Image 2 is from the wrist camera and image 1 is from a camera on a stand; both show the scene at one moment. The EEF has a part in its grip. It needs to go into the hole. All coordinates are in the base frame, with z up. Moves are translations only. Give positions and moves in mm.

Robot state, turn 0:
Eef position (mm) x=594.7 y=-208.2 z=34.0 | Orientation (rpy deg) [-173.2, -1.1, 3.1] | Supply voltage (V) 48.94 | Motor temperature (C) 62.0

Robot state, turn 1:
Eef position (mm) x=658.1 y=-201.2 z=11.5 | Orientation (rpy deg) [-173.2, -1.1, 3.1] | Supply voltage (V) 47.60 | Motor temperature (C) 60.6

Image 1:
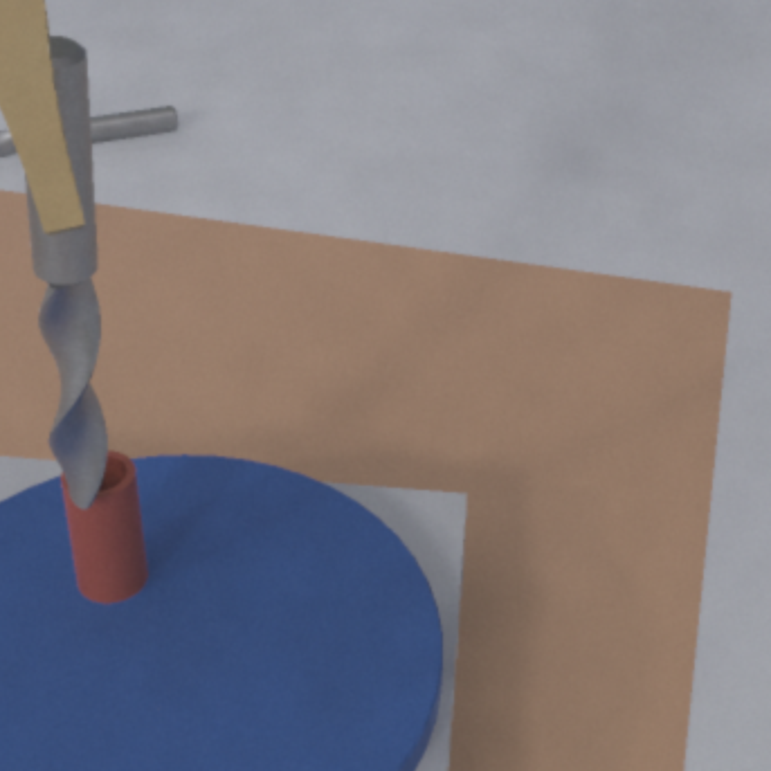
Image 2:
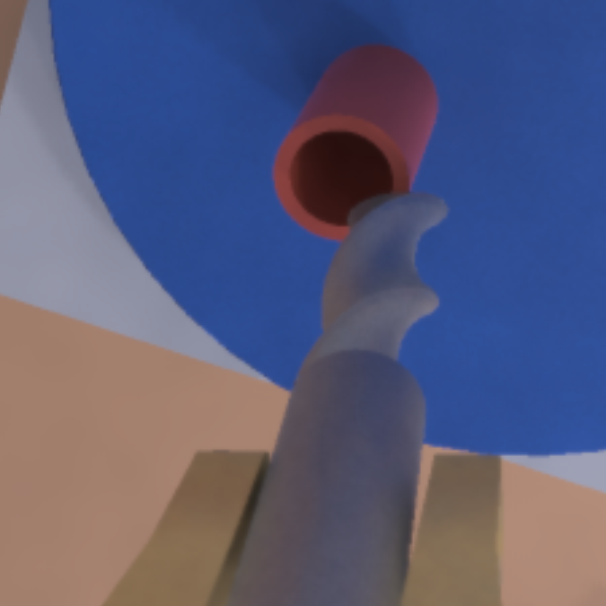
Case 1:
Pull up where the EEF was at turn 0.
x=594.7 y=-208.2 z=34.0
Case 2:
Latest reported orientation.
[-173.2, -1.1, 3.1]
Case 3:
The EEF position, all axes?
x=658.1 y=-201.2 z=11.5
